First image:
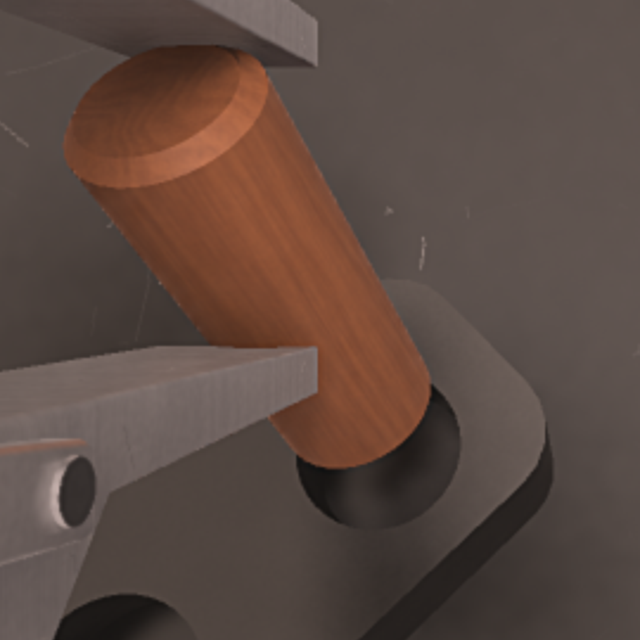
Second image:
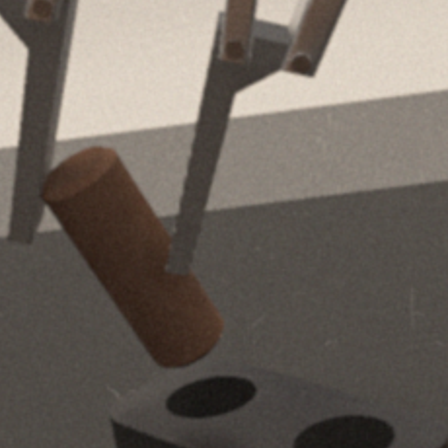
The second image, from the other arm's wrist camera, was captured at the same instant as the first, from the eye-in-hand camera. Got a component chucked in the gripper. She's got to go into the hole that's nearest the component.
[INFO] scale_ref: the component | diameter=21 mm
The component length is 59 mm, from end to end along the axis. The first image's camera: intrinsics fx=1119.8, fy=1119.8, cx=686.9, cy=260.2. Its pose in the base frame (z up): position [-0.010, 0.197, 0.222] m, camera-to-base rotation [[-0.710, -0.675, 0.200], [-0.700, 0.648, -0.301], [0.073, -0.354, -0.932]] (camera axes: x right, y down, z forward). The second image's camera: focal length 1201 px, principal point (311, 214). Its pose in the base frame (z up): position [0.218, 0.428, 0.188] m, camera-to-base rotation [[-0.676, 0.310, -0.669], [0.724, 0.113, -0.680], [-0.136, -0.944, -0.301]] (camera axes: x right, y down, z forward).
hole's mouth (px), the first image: (379, 447)
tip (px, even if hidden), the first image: (361, 408)
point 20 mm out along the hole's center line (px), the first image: (352, 418)
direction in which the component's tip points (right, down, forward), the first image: [0.13, 0.63, 0.77]
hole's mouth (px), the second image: (210, 396)
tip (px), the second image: (192, 345)
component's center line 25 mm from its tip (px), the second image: (144, 273)
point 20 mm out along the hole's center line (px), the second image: (198, 327)
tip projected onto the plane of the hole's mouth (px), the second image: (201, 397)
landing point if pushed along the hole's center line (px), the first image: (381, 431)

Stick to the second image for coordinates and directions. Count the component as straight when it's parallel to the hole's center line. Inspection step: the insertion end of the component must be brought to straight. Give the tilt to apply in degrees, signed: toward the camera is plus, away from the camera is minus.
9°

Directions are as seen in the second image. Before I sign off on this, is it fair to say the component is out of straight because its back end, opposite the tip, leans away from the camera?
No

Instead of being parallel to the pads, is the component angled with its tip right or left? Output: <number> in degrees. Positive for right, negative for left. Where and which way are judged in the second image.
+39

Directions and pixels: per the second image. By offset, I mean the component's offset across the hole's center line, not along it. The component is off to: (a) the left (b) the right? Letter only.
a

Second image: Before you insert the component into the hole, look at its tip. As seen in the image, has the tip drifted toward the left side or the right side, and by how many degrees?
The right side, 20 degrees

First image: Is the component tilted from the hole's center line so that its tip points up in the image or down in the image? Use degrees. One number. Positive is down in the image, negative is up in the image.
+19
